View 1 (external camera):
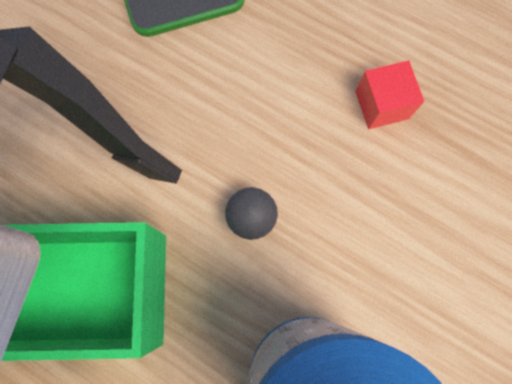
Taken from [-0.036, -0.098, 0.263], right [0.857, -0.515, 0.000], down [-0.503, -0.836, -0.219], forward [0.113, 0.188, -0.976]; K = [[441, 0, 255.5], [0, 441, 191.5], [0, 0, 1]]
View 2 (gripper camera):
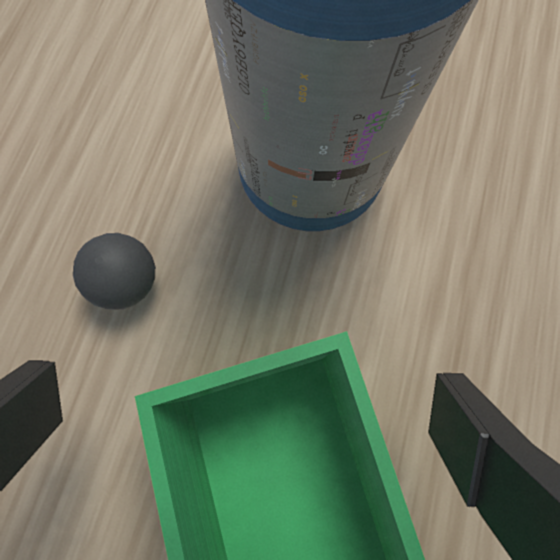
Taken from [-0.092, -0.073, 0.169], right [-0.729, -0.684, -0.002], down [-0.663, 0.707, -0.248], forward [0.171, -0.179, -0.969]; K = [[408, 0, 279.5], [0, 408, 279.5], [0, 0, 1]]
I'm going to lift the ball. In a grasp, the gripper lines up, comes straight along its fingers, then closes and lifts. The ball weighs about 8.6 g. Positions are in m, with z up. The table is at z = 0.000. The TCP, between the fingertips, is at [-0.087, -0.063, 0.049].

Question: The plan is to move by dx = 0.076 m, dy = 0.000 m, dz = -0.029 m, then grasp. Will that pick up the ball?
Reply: Yes

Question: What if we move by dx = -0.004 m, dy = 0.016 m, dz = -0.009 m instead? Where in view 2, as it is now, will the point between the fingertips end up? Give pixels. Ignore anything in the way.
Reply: [219, 446]

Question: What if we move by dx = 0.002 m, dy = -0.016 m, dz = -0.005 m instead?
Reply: [280, 352]

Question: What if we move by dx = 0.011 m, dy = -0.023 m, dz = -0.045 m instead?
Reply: [275, 331]
